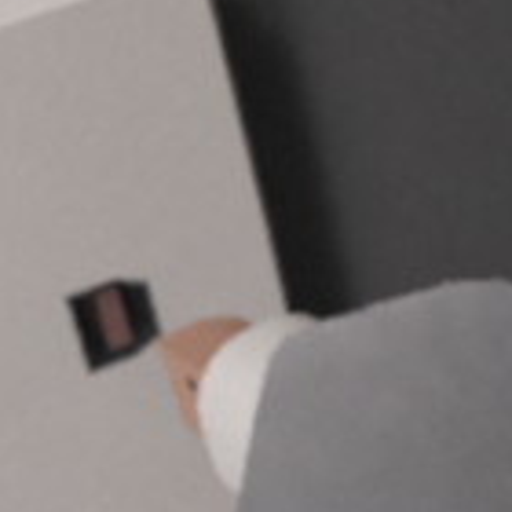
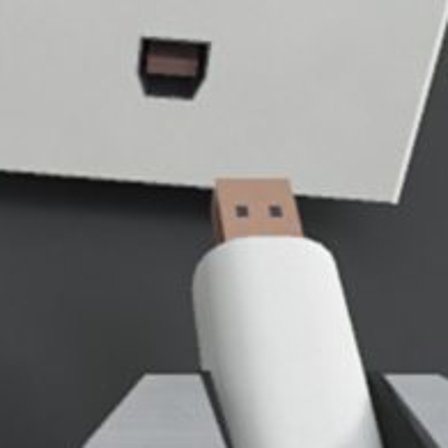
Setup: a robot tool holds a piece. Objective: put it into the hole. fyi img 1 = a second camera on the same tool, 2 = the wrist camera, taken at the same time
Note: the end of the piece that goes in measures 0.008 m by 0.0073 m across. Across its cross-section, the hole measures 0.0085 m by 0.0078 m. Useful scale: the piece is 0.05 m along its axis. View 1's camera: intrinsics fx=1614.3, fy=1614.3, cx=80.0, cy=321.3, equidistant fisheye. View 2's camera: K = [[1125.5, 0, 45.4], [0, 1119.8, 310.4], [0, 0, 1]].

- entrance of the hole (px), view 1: [115, 321]
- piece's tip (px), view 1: [207, 363]
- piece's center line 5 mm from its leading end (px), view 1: [234, 381]
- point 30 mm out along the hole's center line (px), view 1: [212, 461]
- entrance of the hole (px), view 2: [172, 69]
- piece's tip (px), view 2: [247, 202]
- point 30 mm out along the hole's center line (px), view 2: [173, 185]
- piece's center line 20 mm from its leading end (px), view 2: [272, 335]
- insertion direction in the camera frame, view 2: [0.09, -0.60, 0.80]
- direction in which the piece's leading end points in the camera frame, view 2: [0.00, -0.72, 0.69]
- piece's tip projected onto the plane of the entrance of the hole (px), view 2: [235, 87]
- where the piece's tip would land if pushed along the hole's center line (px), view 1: [111, 240]

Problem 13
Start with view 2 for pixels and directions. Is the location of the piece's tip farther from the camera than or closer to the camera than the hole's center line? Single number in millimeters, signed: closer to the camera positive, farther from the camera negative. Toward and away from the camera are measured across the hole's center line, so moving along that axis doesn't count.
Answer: -3

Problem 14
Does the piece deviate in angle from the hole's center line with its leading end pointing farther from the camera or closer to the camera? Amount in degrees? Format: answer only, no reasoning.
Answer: 9.7° closer

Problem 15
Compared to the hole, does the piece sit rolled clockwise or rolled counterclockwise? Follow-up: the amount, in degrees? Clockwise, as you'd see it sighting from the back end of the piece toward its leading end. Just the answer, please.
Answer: 2.0° counterclockwise

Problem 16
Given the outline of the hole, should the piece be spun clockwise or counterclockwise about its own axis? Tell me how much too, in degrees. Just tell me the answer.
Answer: 2.0° clockwise

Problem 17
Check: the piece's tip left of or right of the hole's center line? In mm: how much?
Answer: 8 mm right

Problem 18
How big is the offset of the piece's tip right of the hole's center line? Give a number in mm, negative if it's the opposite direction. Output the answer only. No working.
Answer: +8

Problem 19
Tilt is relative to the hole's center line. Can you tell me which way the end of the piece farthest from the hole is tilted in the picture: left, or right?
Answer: Right

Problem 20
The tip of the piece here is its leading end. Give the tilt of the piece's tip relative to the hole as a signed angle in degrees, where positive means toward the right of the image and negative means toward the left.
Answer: -3.6°

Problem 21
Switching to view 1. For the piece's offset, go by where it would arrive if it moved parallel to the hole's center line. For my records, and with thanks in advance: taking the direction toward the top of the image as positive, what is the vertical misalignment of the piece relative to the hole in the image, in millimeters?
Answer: +9 mm

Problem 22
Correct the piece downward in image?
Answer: Yes
